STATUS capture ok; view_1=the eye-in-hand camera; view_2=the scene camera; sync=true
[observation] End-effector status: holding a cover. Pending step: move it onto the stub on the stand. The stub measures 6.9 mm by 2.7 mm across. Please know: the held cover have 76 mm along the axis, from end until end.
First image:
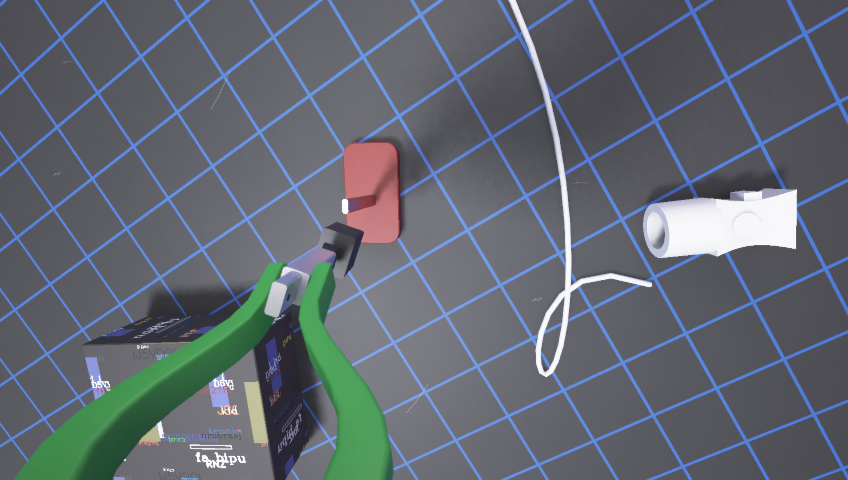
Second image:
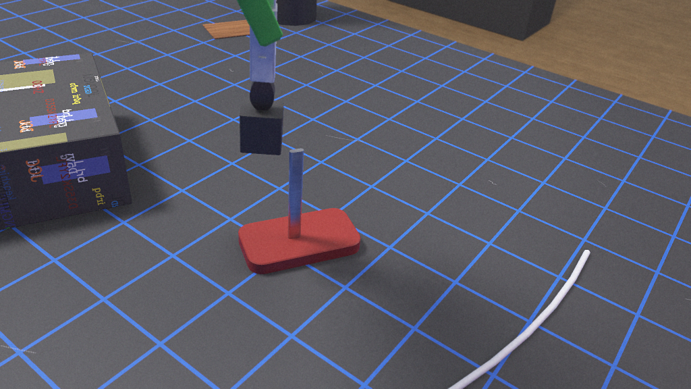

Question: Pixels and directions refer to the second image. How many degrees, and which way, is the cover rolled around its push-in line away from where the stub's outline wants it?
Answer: 20° clockwise.
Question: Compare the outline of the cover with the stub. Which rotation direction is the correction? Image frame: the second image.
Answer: Counterclockwise
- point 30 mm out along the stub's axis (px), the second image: [298, 91]
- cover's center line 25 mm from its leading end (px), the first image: [329, 256]
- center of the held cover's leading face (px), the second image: [261, 145]
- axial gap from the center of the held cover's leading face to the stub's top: 6.1 mm
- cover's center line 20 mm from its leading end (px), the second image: [262, 107]
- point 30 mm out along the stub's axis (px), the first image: [319, 212]
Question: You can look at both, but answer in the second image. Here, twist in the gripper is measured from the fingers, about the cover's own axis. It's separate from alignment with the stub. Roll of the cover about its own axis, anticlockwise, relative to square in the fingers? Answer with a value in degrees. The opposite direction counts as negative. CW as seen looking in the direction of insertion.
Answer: -19
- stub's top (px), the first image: [345, 206]
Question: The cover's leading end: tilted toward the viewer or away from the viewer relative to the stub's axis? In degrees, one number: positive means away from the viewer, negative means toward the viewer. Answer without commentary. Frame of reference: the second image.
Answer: 6
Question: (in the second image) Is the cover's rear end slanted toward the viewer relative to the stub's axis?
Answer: yes
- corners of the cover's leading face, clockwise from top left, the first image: [335, 221], [364, 231], [352, 267], [324, 258]
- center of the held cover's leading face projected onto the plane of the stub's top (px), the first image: [348, 242]
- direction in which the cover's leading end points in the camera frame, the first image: [0.02, -0.17, 0.99]
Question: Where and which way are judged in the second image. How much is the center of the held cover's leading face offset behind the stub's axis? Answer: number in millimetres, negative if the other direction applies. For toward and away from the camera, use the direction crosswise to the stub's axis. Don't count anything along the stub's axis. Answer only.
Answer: -5.7
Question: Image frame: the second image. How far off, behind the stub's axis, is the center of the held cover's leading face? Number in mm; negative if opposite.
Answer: -5.7
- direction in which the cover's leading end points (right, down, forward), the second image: [-0.11, 0.74, 0.66]
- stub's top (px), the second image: [296, 150]
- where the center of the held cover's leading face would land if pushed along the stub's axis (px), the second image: [261, 156]
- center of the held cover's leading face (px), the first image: [344, 244]
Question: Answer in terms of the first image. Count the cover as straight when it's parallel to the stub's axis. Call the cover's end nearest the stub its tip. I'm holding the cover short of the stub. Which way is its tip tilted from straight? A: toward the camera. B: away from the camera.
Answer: B
